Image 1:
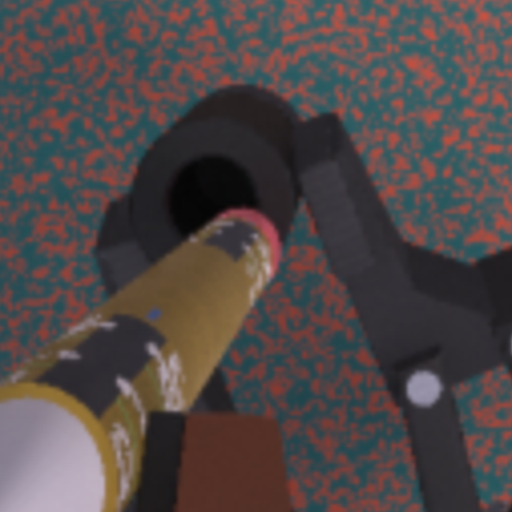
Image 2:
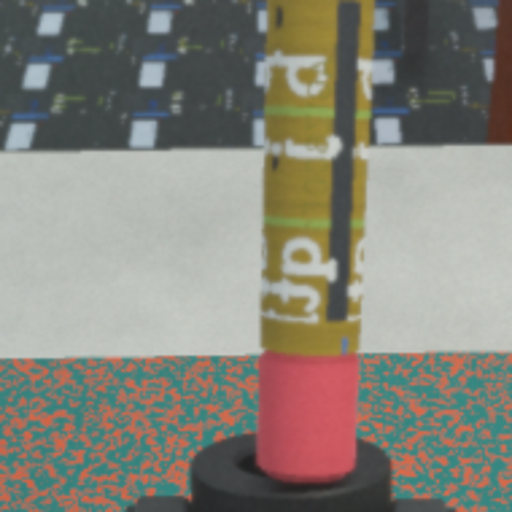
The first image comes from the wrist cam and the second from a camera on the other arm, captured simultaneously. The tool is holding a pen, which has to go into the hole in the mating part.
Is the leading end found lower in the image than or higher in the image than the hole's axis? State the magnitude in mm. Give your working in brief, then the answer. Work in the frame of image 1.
Leading end at (242, 249), hole at (211, 203)
Gap along the axis ≈ 0.8 mm
Pushed straight in, it lands at (242, 248)
Its miss has a component of 44.6 px toward the bottom of the picture
Scale that way ≈ 8.12 px/mm
Offset = 44.6 / 8.12 = 5.5 mm
Answer: Lower, 5.5 mm
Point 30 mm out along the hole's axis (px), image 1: (178, 253)
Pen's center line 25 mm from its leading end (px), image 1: (220, 273)
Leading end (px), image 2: (305, 472)
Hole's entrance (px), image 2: (291, 459)
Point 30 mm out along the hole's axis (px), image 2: (287, 172)
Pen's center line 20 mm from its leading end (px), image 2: (312, 275)
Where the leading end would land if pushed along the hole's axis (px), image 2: (305, 480)
